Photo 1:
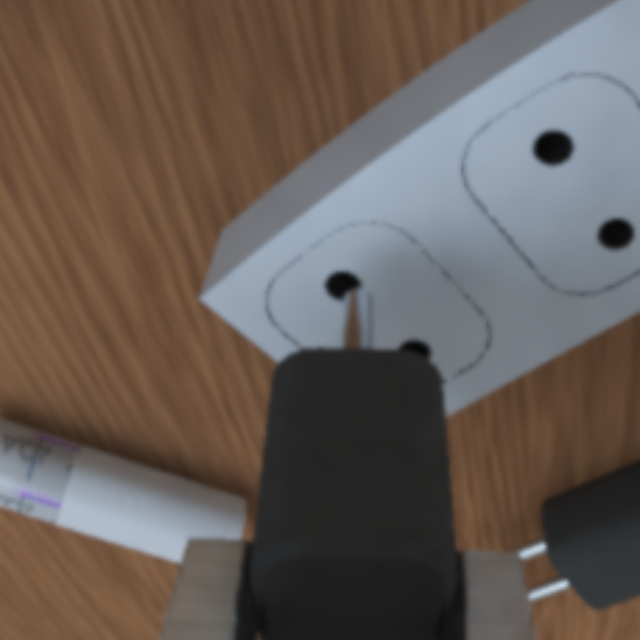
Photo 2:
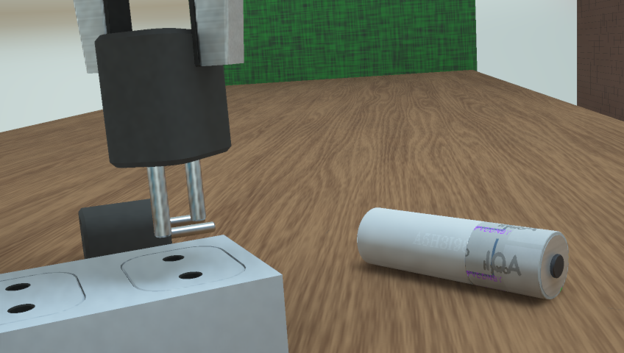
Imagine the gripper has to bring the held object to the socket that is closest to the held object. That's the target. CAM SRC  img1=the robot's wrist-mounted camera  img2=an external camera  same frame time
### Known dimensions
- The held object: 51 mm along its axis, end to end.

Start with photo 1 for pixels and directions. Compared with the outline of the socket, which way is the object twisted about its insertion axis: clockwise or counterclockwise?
It's twisted clockwise.
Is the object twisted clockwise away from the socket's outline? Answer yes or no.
Yes
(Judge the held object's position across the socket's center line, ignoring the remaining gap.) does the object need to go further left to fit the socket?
no
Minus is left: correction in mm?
3.6 mm
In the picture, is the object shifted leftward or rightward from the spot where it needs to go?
It's shifted leftward.
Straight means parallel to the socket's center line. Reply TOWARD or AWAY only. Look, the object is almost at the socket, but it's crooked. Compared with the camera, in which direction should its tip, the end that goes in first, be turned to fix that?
AWAY
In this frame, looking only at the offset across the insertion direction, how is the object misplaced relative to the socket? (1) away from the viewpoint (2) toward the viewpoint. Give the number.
2
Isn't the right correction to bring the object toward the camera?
No
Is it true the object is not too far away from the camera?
Yes
